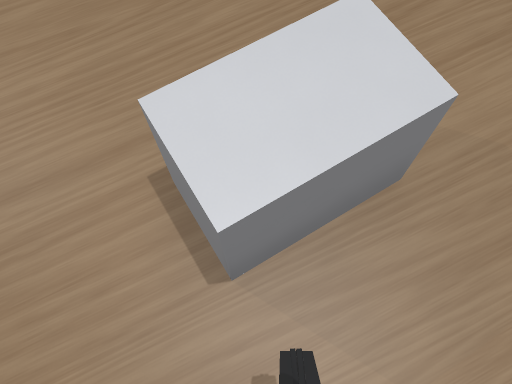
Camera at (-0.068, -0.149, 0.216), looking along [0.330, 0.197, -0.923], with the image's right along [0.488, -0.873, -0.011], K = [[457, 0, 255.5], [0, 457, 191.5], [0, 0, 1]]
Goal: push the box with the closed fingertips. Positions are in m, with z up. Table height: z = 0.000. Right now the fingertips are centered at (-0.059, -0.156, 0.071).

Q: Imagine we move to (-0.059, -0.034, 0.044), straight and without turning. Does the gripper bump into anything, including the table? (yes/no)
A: no
